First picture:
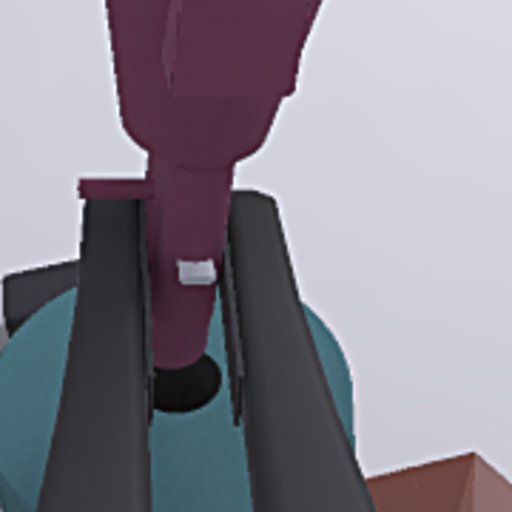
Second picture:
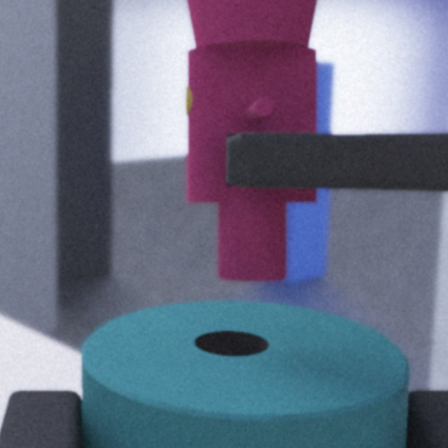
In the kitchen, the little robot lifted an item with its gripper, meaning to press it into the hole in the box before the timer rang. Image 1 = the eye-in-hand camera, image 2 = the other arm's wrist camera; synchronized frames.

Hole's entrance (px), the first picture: (178, 379)
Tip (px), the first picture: (166, 339)
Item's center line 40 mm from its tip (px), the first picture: (203, 47)
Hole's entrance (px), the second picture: (231, 343)
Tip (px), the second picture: (252, 278)
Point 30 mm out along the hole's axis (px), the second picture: (235, 126)
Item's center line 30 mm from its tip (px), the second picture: (251, 57)
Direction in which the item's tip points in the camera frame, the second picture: [0.00, 1.00, -0.02]
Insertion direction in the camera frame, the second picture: [0.00, 0.99, 0.17]
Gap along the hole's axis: 9 mm
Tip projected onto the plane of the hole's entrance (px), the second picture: (250, 345)
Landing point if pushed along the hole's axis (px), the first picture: (174, 397)
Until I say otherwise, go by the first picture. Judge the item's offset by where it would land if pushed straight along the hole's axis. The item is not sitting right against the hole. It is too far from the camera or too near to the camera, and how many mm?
Too near to the camera, by 3 mm.
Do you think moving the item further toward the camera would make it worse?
Yes
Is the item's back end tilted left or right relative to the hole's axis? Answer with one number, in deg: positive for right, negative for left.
11
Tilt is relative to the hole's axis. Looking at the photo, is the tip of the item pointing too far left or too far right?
It's pointing too far left.
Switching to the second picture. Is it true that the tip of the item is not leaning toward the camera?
No
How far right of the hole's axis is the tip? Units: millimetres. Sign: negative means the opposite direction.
3
